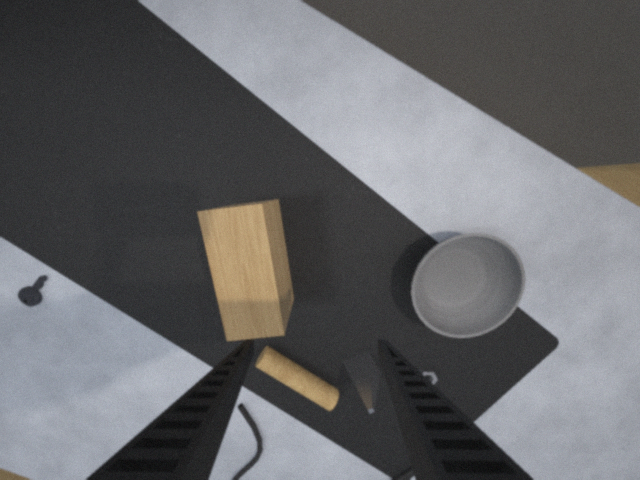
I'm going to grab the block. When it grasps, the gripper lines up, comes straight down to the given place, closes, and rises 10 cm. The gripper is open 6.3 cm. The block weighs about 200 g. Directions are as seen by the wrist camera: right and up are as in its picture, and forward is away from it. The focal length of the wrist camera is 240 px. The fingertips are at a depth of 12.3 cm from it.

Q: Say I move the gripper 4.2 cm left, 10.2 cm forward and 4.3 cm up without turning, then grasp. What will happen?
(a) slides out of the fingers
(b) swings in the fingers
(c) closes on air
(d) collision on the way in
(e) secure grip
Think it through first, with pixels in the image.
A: Open fingertips: (239, 251) and (306, 251)
Their height above the table: 2.3 cm
Way in: a finger hits the block at (214, 262).
Answer: d
